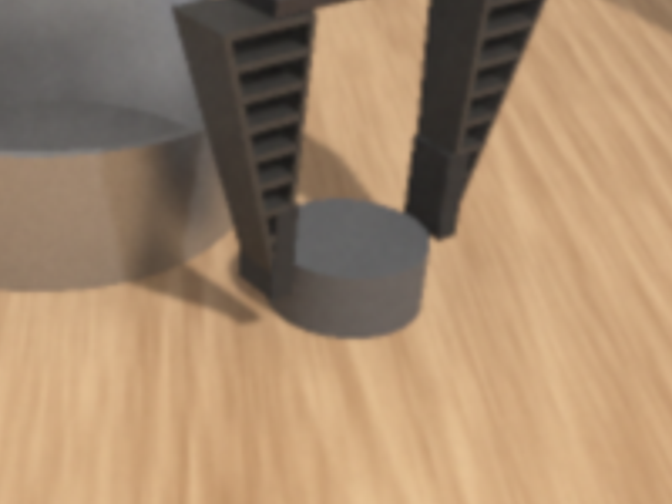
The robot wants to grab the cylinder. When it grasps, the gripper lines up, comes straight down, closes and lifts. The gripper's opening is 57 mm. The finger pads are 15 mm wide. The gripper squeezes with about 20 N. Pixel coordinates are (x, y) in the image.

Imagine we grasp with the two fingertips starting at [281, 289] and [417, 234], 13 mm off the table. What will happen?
It's held firmly, and lifts cleanly.
